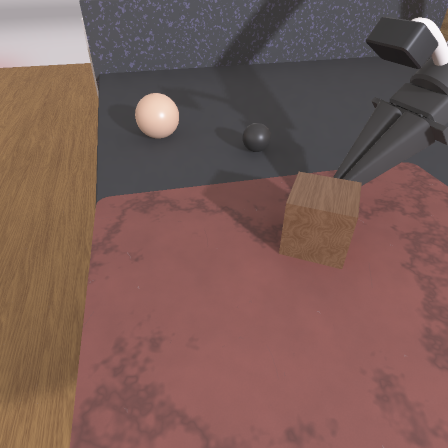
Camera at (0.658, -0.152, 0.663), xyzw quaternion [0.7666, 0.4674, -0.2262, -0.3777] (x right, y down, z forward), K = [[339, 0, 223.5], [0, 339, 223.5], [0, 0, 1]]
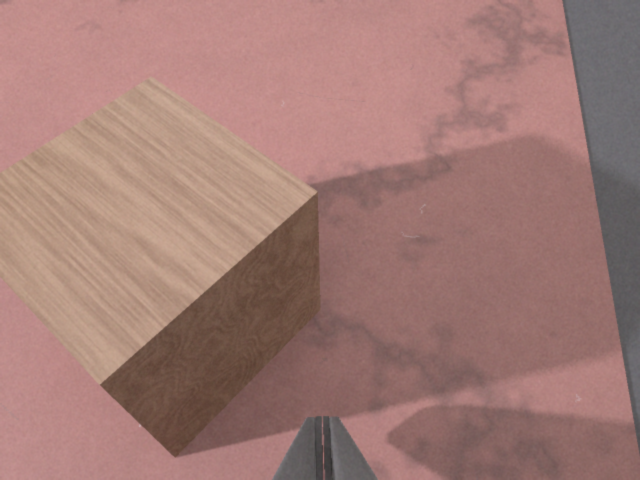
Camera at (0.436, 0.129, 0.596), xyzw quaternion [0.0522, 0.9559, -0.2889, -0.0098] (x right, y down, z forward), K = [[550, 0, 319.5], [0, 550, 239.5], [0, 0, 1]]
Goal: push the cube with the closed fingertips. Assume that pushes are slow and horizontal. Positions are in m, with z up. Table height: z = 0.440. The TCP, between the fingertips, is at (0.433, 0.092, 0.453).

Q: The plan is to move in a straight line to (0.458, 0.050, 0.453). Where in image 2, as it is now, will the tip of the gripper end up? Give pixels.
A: (222, 294)

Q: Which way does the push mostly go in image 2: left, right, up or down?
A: up

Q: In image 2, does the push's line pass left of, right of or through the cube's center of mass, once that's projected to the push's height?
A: Right of it

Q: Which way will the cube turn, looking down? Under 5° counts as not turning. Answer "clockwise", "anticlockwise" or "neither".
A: anticlockwise
